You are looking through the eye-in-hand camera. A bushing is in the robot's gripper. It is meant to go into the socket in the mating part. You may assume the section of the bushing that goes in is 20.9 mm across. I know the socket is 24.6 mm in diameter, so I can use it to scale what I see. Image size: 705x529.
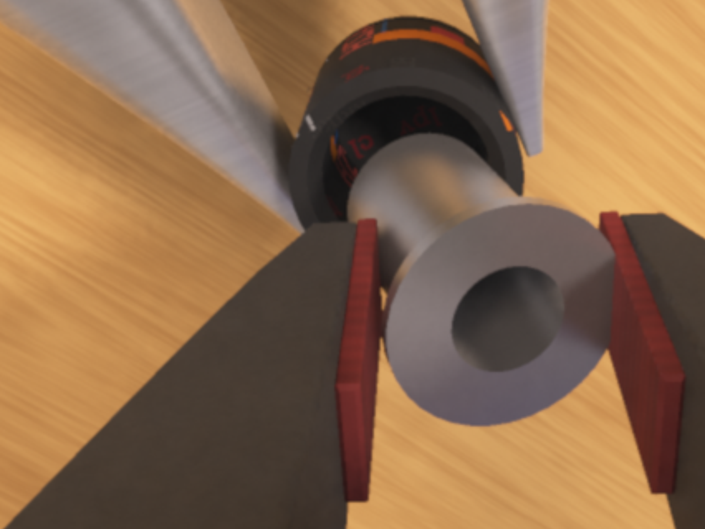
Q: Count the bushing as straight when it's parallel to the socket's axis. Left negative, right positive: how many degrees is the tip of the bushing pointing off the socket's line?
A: -17°
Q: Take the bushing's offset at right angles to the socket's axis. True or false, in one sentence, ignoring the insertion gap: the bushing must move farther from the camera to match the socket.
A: False, it must not move farther from the camera.
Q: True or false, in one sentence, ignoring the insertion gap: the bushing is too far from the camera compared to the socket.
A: True, it is too far from the camera.
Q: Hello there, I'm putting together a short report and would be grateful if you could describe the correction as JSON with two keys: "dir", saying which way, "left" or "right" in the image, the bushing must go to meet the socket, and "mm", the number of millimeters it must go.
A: {"dir": "left", "mm": 2.1}
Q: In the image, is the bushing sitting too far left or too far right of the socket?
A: Right
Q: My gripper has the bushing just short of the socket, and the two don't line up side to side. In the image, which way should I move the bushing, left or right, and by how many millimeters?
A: Left, 2.1 mm
